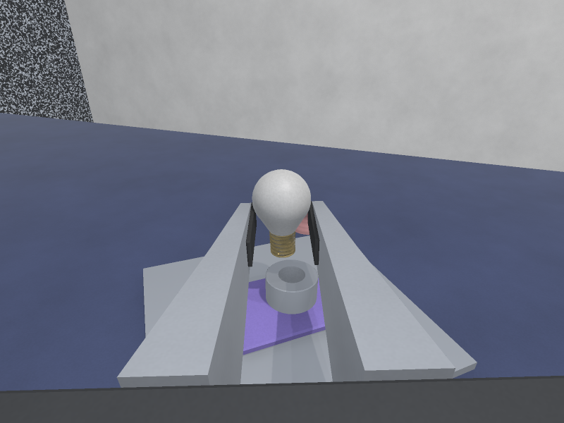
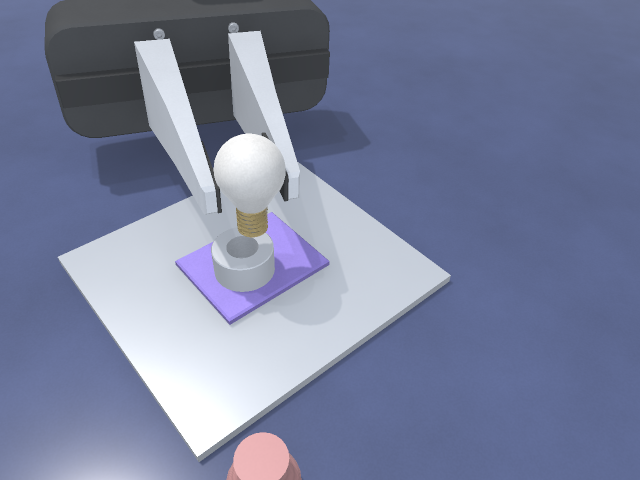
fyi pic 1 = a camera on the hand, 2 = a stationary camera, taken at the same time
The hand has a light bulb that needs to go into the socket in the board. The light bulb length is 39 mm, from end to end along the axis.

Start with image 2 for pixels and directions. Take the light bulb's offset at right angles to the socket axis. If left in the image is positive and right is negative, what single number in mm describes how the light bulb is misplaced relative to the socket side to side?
-5 mm
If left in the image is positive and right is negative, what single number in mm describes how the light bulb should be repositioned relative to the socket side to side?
+5 mm
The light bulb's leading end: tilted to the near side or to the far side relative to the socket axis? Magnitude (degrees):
Near side, 2°
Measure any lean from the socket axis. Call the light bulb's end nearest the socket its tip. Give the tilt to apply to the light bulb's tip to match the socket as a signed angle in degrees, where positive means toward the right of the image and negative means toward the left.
+2°
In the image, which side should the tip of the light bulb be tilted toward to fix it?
Right
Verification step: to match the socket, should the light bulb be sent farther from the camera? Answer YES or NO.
YES
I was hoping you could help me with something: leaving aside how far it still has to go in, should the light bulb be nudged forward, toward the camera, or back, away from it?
back
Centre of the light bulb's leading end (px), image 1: (282, 250)
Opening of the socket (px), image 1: (291, 274)
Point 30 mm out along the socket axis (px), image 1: (293, 218)
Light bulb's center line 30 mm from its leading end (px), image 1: (281, 192)
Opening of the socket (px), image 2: (242, 246)
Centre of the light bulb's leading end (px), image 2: (252, 228)
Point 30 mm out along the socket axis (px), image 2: (236, 187)
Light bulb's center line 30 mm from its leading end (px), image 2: (249, 162)
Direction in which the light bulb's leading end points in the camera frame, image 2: [-0.04, 0.75, 0.66]
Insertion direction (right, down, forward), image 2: [-0.02, 0.72, 0.69]
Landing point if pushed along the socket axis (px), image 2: (254, 249)
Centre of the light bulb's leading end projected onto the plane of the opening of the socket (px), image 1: (282, 270)
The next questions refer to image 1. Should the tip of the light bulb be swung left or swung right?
It should be swung left.
